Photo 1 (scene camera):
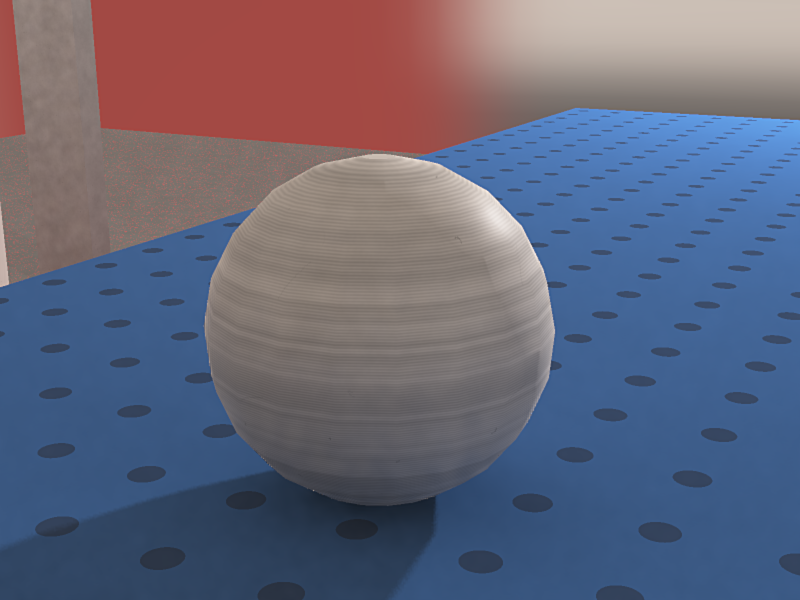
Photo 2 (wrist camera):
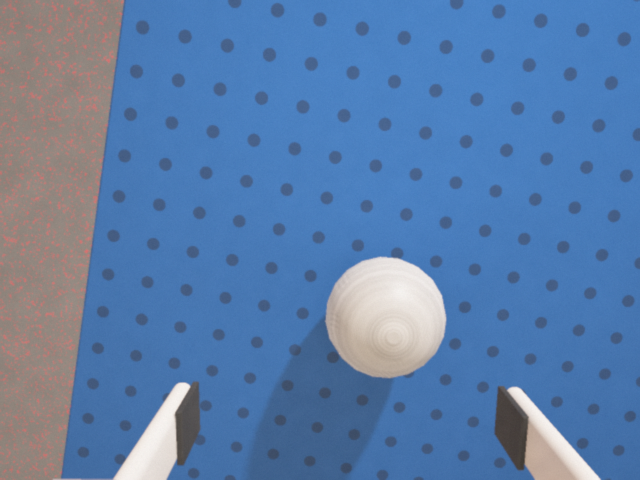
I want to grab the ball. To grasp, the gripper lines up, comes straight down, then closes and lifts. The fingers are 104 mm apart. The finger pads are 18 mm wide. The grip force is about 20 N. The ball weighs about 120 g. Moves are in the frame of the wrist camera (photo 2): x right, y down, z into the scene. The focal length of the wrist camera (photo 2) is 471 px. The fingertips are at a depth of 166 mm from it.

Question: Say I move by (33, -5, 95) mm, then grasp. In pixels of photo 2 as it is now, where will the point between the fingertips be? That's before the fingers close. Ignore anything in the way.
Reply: (396, 337)

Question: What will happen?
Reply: It slips out as the fingers close.

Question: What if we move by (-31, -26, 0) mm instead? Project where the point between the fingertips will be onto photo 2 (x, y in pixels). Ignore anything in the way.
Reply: (259, 334)

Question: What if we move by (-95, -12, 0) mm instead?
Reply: (77, 373)

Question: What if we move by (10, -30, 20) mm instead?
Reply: (370, 314)

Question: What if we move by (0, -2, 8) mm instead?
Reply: (346, 395)

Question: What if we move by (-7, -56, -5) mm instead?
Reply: (328, 247)

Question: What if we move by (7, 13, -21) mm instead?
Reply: (374, 475)

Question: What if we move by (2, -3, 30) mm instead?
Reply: (347, 375)

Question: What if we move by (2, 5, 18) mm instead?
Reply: (350, 403)
